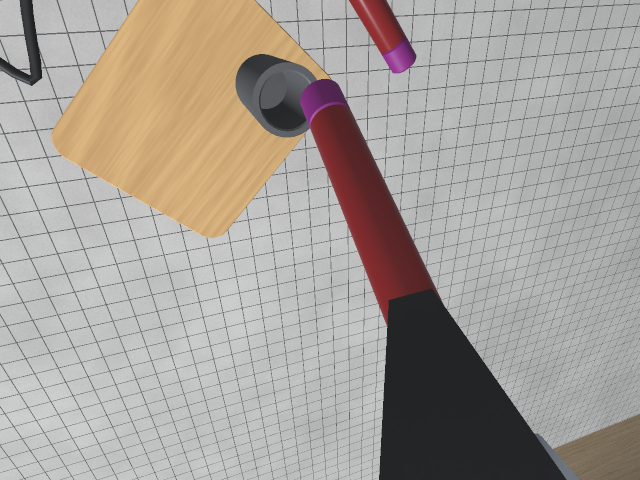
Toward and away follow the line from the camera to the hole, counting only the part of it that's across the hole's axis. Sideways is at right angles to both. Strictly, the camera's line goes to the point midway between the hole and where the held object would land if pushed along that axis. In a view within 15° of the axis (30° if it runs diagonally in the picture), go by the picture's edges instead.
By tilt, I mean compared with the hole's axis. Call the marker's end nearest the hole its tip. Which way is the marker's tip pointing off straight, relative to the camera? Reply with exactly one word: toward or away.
toward
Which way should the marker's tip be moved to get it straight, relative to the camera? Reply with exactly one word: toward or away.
away
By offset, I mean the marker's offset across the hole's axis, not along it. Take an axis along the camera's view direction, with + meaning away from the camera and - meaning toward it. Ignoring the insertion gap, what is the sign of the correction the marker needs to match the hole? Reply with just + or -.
-
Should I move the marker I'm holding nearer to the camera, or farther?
I should move it nearer.
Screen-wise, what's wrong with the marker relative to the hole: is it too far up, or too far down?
It's too far up on the screen.
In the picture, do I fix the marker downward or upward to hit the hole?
Fix it downward in the picture.
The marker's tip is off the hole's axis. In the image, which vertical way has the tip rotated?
Up
